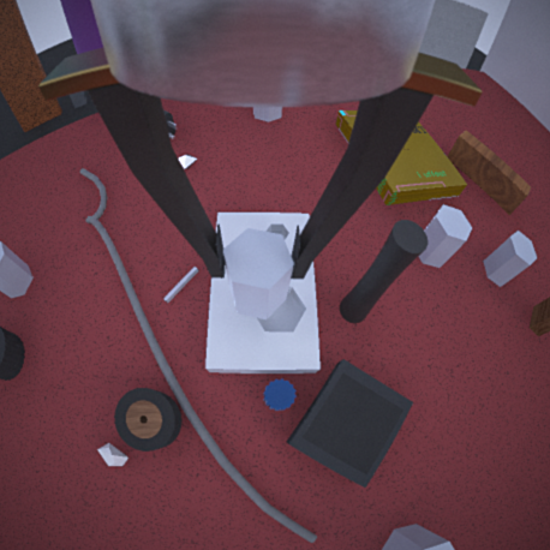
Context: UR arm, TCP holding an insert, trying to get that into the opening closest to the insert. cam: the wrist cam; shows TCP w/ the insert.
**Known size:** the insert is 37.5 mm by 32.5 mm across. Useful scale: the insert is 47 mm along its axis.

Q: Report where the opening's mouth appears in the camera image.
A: [278, 308]
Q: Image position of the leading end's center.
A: [257, 293]
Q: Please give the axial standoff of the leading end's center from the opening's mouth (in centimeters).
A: 1.89
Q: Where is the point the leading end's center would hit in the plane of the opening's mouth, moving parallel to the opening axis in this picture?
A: [257, 303]
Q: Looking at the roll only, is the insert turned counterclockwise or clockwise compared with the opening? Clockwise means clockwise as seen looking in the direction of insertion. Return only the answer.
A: clockwise
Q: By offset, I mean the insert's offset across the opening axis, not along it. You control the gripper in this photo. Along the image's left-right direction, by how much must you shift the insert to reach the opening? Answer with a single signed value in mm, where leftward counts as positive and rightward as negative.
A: -15.3 mm
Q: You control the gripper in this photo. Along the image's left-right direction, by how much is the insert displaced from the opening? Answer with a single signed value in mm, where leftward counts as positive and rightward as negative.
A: +15.3 mm
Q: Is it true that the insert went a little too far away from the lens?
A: Yes
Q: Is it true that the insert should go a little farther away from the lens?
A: No
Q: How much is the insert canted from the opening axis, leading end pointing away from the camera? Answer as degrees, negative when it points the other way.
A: 0
